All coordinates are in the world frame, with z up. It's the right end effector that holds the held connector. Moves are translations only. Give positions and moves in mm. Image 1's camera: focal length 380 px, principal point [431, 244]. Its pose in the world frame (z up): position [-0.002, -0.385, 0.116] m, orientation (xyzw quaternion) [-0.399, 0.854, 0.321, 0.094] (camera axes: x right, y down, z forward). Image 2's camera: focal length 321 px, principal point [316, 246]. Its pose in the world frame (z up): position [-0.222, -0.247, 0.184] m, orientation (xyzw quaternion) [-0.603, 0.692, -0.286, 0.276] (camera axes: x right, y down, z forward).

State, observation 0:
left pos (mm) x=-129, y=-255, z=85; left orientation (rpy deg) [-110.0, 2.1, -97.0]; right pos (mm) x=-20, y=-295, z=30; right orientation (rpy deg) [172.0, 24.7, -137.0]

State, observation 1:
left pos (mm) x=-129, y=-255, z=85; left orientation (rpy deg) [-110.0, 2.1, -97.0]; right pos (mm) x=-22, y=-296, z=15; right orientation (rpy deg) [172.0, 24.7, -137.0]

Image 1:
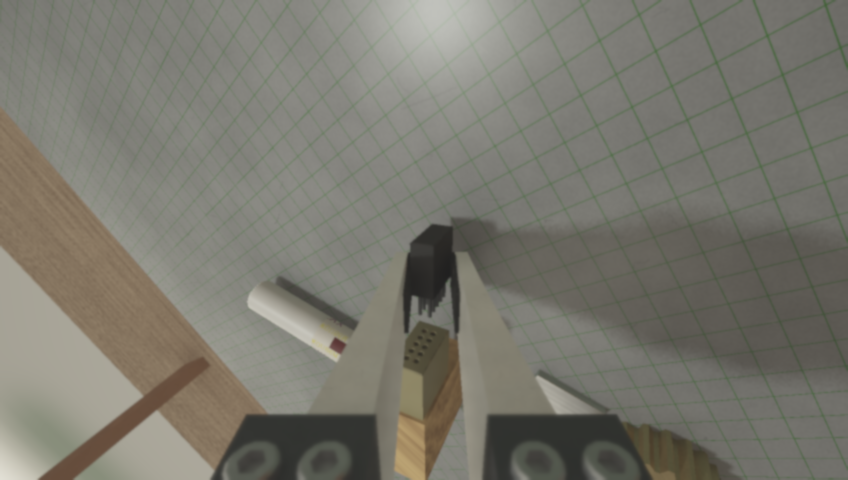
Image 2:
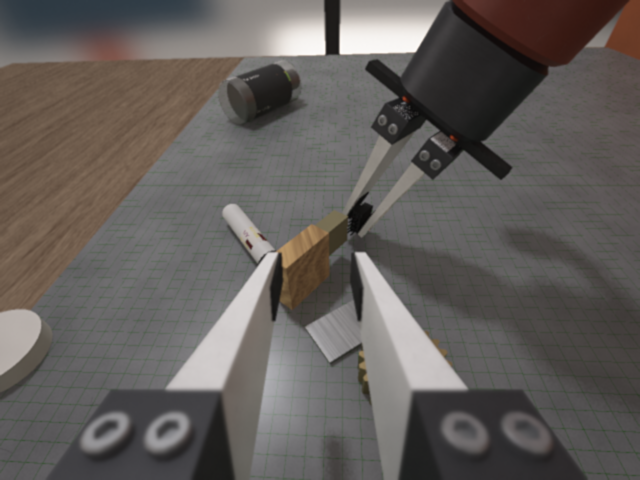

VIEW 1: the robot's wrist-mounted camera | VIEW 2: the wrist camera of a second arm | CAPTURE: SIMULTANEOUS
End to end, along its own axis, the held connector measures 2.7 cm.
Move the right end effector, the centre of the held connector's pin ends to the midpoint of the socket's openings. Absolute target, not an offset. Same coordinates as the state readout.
x=-29, y=-287, z=24
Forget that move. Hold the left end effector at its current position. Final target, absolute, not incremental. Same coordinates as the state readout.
x=-129, y=-255, z=85
